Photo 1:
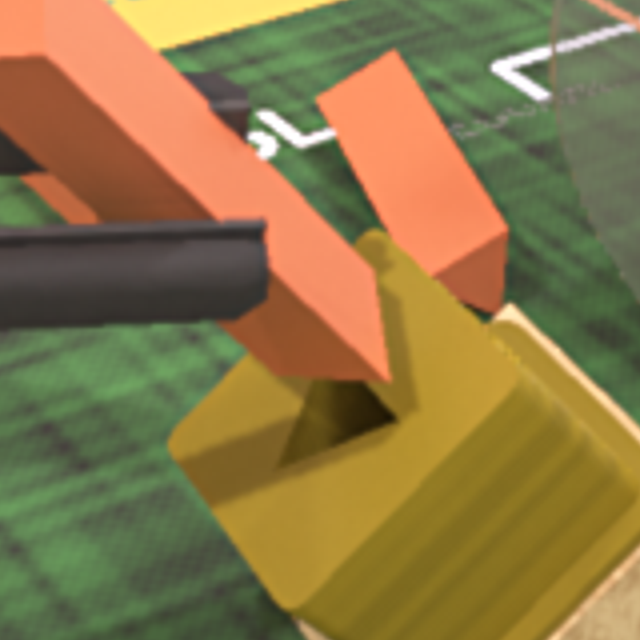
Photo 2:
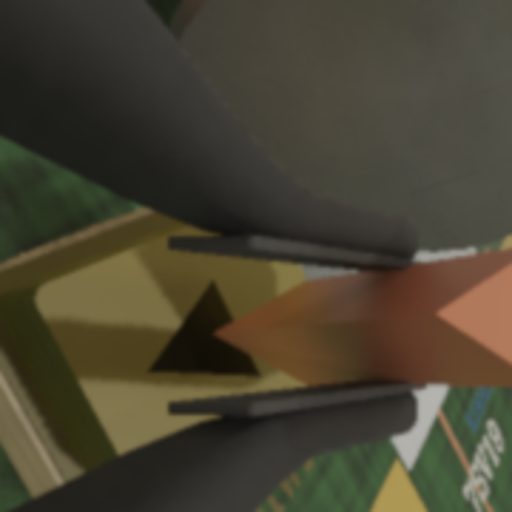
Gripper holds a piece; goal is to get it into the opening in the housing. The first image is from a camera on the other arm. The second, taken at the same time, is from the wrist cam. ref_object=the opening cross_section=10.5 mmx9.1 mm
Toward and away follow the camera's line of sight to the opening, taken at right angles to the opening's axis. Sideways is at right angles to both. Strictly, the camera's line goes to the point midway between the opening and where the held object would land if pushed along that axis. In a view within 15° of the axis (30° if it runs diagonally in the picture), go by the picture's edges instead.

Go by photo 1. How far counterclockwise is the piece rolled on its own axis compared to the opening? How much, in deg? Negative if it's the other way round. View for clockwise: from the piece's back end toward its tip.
-26

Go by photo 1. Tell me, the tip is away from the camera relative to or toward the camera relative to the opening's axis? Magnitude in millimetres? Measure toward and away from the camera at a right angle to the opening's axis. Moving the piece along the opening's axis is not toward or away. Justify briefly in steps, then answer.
Photo 1: tip at (345, 341), opening at (333, 410)
Photo 2: tip at (276, 333), opening at (208, 342)
Let g be the gap along the axis, d the offset away from photo 1's camera, and s the offset downward in photo 1
s ≈ -4.2 mm
In photo 1 it looks 2.3 mm out along the axis: 0.71 g + 0.7 d + 0.01 s = 2.3
In photo 2 it looks -0.7 mm across the axis (down is positive): -0.85 d + 0.52 s = -0.7
Solving: g = 5.0 mm, d = -1.7 mm
Answer: toward, 1.7 mm

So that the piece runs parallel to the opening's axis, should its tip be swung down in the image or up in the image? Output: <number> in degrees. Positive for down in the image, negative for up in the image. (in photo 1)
-2
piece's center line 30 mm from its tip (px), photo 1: (82, 91)
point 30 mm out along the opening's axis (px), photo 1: (65, 190)
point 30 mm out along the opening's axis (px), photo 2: (351, 339)
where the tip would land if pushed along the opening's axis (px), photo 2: (255, 333)
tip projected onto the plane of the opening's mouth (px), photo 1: (384, 375)

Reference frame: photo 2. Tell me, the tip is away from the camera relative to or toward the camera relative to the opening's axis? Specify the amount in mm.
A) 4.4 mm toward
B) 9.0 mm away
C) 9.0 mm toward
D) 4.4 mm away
D
